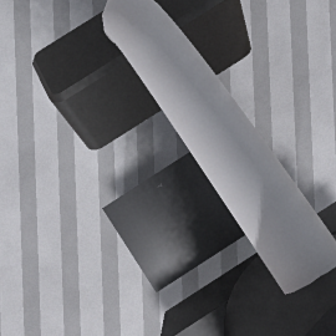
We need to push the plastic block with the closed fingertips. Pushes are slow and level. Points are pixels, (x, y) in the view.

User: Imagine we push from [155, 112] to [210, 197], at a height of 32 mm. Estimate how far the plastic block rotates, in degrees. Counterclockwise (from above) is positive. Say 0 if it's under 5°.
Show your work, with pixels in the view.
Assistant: In the view, it goes mostly down.
The center of mass is at [179, 217].
The push's line passes right of the center of mass.
Pushing down, right of the center of mass, turns it clockwise.
Answer: -36
